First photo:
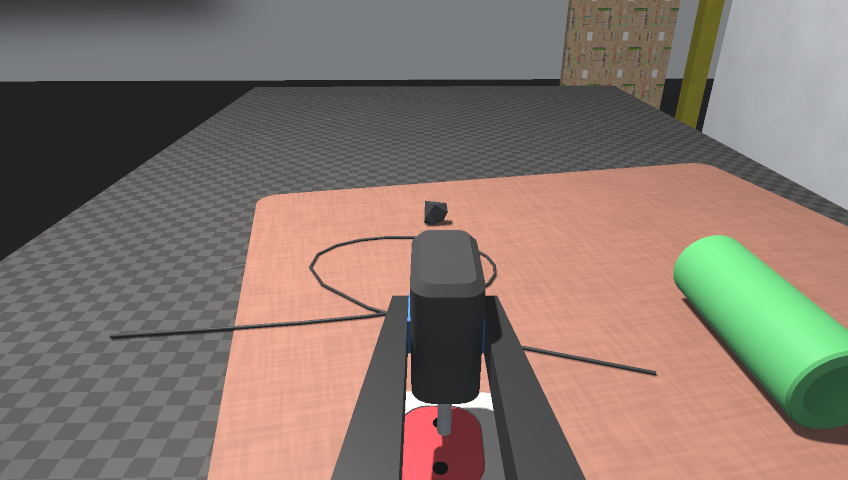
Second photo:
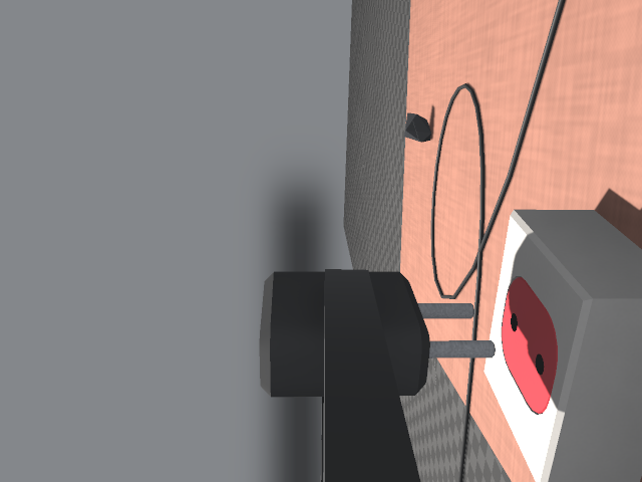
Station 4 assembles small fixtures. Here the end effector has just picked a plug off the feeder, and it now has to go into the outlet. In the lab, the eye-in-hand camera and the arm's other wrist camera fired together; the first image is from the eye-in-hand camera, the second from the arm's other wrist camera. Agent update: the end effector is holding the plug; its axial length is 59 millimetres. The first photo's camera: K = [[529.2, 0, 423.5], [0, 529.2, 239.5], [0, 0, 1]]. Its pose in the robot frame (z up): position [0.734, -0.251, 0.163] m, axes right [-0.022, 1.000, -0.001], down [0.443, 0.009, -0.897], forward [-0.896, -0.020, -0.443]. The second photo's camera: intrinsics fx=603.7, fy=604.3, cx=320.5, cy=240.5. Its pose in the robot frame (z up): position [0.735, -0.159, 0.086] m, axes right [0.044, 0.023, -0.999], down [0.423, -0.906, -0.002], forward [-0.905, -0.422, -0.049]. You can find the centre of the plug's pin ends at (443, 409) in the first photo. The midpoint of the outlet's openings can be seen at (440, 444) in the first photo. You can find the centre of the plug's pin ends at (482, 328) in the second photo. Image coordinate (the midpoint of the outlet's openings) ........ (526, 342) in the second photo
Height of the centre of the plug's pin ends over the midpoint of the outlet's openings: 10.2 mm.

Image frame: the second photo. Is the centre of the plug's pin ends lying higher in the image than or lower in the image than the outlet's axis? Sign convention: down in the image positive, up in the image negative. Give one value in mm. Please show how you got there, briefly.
Tip at (482, 328), outlet at (526, 342)
Gap along the axis ≈ 10.2 mm
Pushed straight in, it lands at (519, 328)
Its miss has a component of 13.6 px up in the image
Scale that way ≈ 3.83 px/mm
Offset = 13.6 / 3.83 = 3.6 mm
Answer: -3.6

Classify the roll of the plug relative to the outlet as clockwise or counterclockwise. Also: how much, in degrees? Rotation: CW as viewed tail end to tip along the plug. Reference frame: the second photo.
counterclockwise, 1°

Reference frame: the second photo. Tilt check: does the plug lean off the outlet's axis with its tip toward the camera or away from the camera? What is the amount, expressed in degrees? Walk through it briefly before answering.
If it were straight, the plug would be seen about 72° from end-on
It's seen about 72° from end-on
Its tail end leans 72 - 72 = 0°
Answer: 0°

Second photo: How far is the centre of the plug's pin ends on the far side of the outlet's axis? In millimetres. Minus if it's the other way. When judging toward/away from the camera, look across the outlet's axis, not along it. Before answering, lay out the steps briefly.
The second photo: tip at (482, 328), outlet at (526, 342)
The first photo: tip at (443, 409), outlet at (440, 444)
Let g be the gap along the axis, d the offset away from the second photo's camera, and s the offset downward in the second photo
s ≈ -3.6 mm
In the second photo it looks 10.9 mm out along the axis: 0.93 g + 0.36 d = 10.9
In the first photo it looks 0.8 mm across the axis (right is positive): -0.58 d - 0.82 s = 0.8
Solving: g = 10.3 mm, d = 3.7 mm
Answer: 3.7

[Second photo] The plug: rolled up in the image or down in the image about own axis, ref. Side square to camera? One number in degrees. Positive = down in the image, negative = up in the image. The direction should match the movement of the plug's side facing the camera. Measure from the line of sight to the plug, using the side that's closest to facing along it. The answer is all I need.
32
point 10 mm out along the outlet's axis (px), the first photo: (440, 421)
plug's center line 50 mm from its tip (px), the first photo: (445, 280)
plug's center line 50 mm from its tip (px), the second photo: (295, 329)
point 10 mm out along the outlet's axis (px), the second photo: (488, 342)
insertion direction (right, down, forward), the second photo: [1.00, 0.00, 0.05]
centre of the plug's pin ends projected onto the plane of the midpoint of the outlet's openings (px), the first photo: (442, 432)
